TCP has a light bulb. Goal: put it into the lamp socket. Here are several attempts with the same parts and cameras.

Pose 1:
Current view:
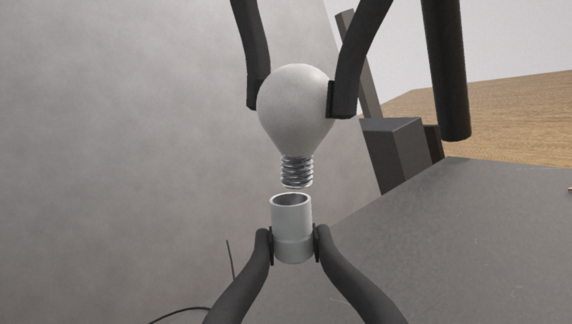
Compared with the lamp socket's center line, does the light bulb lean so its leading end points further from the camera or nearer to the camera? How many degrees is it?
3 degrees further

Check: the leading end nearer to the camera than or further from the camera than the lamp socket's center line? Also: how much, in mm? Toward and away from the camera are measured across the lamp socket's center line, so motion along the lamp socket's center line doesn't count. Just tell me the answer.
1.4 mm nearer

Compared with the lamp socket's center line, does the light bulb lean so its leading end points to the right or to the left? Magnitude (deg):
4 degrees left
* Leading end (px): [296, 183]
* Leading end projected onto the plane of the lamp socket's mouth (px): [297, 199]
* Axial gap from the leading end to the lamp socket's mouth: 8.4 mm

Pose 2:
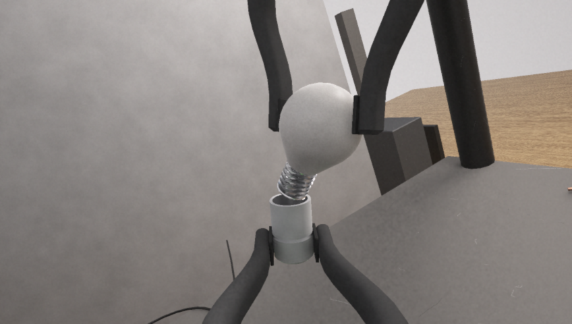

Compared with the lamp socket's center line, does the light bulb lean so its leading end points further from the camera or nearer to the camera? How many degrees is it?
18 degrees further

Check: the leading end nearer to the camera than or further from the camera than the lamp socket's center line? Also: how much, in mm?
1.4 mm further

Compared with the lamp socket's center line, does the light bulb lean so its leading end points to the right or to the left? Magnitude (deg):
24 degrees left
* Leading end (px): [291, 190]
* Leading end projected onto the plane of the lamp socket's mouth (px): [291, 198]
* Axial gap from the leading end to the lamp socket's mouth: 4.0 mm

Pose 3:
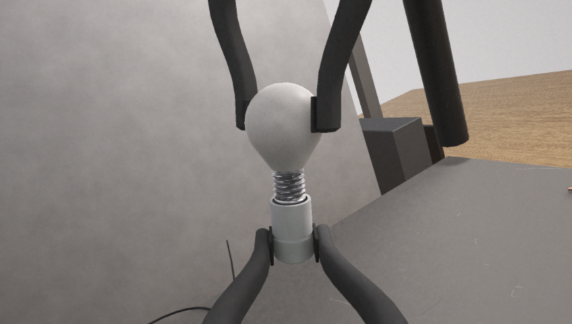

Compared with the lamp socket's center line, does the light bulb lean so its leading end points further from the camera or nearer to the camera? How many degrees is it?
0 degrees

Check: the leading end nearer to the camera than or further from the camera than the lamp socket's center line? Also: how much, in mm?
0.0 mm

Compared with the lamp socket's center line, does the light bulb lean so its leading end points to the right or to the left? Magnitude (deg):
0 degrees
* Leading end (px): [290, 198]
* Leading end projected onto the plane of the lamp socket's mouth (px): [290, 199]
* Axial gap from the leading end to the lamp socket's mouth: 0.2 mm

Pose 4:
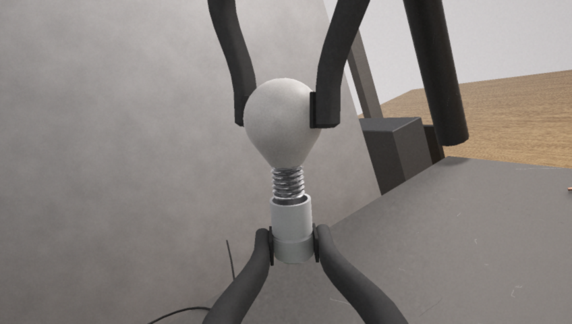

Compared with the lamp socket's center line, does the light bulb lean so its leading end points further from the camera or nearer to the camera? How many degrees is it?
0 degrees

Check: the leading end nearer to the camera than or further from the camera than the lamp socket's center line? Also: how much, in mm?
0.5 mm nearer

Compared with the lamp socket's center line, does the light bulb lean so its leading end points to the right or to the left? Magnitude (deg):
0 degrees
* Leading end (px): [288, 195]
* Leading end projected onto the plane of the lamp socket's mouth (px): [289, 199]
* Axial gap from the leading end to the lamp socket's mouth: 2.2 mm

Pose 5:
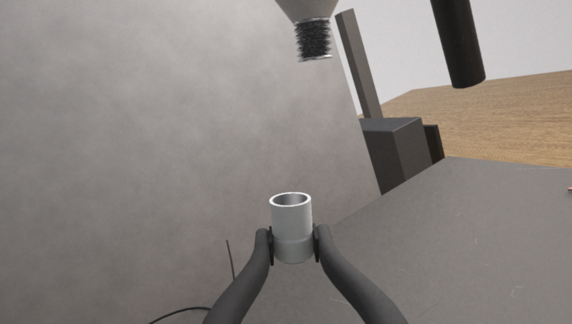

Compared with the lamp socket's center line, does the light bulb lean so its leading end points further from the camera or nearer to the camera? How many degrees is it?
2 degrees further

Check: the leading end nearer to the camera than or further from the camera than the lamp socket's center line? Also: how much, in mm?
4.5 mm nearer

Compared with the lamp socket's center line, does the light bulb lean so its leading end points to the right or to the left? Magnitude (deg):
3 degrees right
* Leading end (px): [315, 60]
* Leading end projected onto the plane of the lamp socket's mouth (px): [322, 200]
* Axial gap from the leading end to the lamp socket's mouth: 67.6 mm

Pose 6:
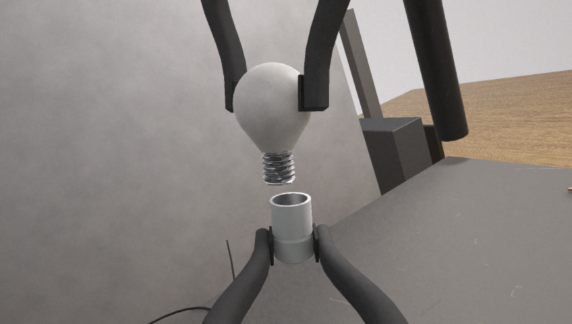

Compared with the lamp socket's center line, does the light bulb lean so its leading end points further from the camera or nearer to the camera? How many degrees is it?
0 degrees

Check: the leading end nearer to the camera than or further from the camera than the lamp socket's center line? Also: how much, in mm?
1.2 mm further

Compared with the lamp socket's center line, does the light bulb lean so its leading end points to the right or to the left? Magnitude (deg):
0 degrees
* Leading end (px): [279, 181]
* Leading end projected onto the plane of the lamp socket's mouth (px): [280, 198]
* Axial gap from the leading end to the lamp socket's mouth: 9.7 mm

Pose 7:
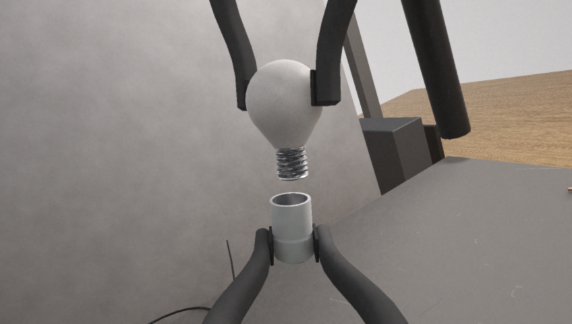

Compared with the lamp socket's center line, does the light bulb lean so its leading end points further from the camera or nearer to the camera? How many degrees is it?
1 degree nearer

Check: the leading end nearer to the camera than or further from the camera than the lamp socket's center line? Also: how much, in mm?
3.6 mm further

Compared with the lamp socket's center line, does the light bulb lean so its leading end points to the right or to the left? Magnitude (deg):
2 degrees right
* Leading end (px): [292, 176]
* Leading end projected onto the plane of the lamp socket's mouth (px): [294, 196]
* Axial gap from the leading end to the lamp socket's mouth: 10.9 mm
